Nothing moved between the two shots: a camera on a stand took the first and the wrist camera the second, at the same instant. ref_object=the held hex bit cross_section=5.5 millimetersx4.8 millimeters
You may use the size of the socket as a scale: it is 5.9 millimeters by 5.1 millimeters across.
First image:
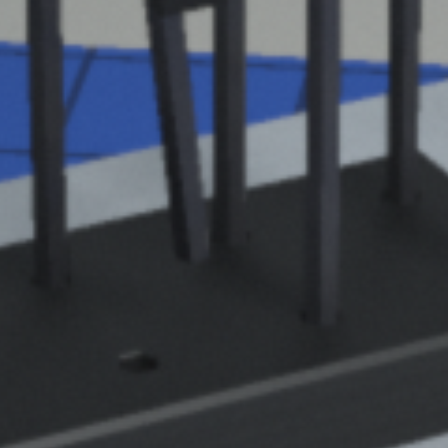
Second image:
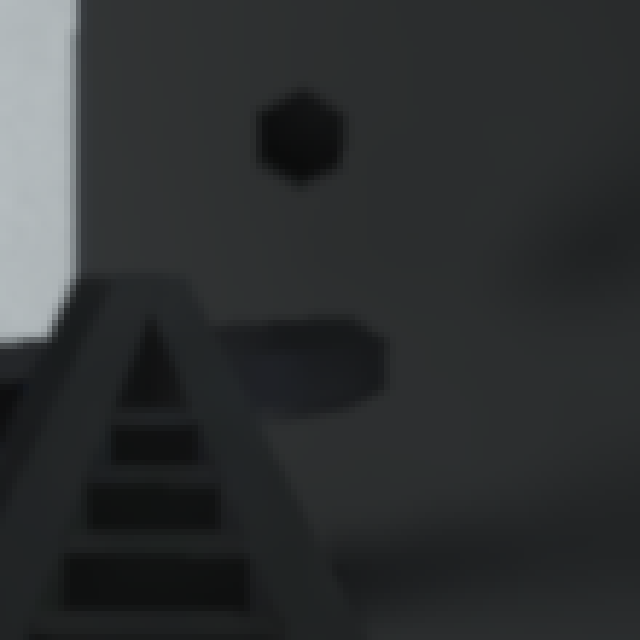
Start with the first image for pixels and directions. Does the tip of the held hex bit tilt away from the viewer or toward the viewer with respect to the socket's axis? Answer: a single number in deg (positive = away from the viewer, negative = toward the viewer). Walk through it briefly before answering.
If it were straight, the held hex bit would be seen about 63° from end-on
It's seen about 46° from end-on
Its tail end leans 63 - 46 = 17° toward the viewer, so its tip points away from the viewer
Final answer: 17
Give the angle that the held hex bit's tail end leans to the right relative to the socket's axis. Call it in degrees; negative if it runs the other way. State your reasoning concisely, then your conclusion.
Tip at (192, 252)
30 mm back along its center line: (173, 91)
If it were straight, that would be at (190, 55)
The difference has a component of 17.8 px to the left
At about 7.39 px/mm, that's 17.8 / 7.39 = 2.4 mm
Its tail end leans asin(2.4 / 30) = 5° that way, so its tip points to the right
Final answer: -5
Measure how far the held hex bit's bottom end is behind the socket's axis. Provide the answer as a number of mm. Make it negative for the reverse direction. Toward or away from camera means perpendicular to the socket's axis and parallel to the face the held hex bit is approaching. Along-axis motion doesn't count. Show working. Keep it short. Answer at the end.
Tip at (192, 252), socket at (138, 362)
Gap along the axis ≈ 12.9 mm
Pushed straight in, it lands at (193, 333)
Its miss has a component of 28.0 px away from the viewer
Scale that way ≈ 3.39 px/mm
Offset = 28.0 / 3.39 = 8.3 mm
Final answer: 8.3
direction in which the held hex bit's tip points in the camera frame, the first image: [0.08, 0.66, 0.74]
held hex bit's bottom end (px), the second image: (349, 363)
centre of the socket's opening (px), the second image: (303, 138)
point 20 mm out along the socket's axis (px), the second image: (274, 204)
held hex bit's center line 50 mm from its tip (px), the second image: (24, 402)
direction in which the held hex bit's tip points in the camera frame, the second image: [0.28, -0.01, 0.96]
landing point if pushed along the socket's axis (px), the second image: (363, 311)
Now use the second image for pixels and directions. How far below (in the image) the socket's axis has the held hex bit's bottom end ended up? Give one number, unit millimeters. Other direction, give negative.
10.8
